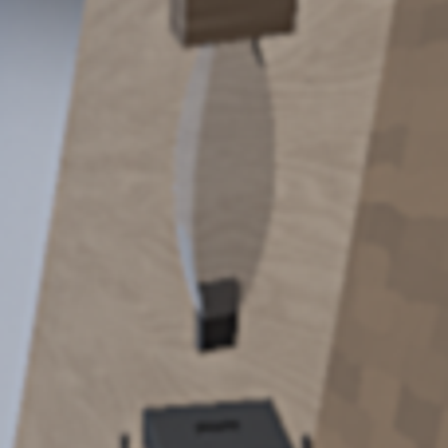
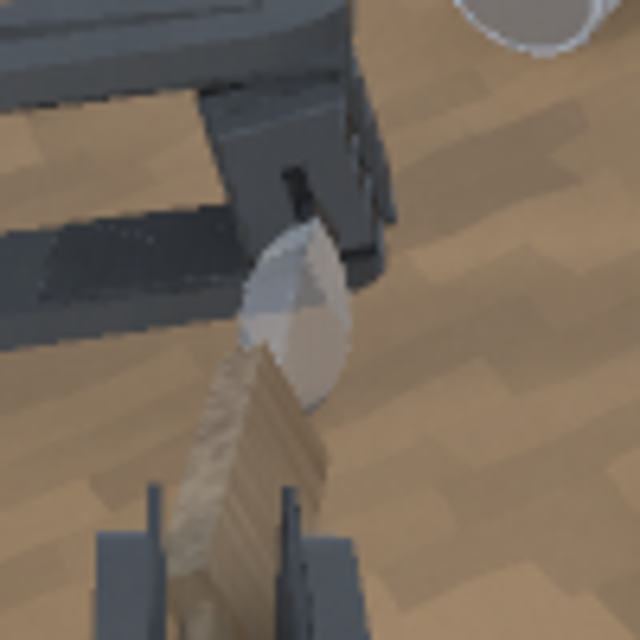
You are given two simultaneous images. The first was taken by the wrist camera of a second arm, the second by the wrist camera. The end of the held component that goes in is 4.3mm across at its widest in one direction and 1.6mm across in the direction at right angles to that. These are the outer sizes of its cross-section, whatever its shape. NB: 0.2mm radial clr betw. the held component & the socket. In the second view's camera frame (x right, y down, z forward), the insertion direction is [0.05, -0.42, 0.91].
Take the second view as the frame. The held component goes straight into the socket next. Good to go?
No. Swing the held component's tail end 8 deg right, pivoting on its tip. Turn it 11 deg clockwise, as seen from its tail end. Shift the held component 1.8 mm left. Then slide it straight in.
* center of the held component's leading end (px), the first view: [215, 347]
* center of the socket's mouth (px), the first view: [217, 426]
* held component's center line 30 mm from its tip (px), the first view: [229, 82]
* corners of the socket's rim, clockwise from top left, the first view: [193, 423], [238, 419], [242, 429], [197, 433]
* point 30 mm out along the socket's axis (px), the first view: [222, 154]
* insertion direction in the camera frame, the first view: [0.01, 0.89, 0.46]
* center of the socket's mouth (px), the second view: [299, 191]
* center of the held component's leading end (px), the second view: [321, 220]
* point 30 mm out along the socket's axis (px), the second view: [310, 327]
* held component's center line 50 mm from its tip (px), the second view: [250, 504]
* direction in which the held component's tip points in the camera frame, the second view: [0.19, -0.45, 0.87]
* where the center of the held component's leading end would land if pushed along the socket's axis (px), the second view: [318, 185]
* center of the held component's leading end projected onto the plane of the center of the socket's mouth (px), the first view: [214, 418]
